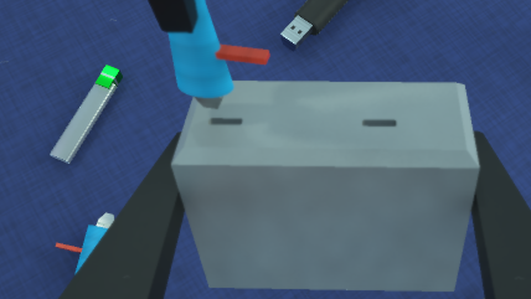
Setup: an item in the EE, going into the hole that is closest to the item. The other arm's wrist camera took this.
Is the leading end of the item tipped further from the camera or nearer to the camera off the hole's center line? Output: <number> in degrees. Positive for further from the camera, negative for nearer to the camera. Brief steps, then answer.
Leading end at (211, 107)
10 mm back along its center line: (201, 69)
If it were straight, that would be at (202, 67)
The difference has a component of 2.1 px nearer to the camera
At about 3.06 px/mm, that's 2.1 / 3.06 = 0.7 mm
Its tail end leans asin(0.7 / 10) = 4° that way, so its leading end points further from the camera
So: 4

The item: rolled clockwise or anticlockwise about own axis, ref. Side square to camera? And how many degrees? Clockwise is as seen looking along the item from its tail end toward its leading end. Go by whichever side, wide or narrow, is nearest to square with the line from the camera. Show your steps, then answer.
Across its leading end, its midline runs from (204, 106) to (218, 108)
Square to the camera, that would run from (203, 108) to (218, 105)
So it's rolled about 30° clockwise
So: 30 deg clockwise

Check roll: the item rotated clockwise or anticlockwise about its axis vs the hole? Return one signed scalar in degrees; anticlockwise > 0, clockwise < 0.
-10

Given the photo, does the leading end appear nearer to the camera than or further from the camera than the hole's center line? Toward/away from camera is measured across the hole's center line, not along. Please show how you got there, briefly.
Leading end at (211, 107), hole at (225, 121)
Gap along the axis ≈ 2.5 mm
Pushed straight in, it lands at (213, 116)
Its miss has a component of 7.2 px further from the camera
Scale that way ≈ 3.14 px/mm
Offset = 7.2 / 3.14 = 2.3 mm
So: further
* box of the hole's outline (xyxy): [208, 118, 242, 124]
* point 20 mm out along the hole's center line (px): (208, 38)
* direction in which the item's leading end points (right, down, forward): [0.01, 0.66, 0.75]
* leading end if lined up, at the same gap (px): (223, 112)
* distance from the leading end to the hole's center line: 3.2 mm
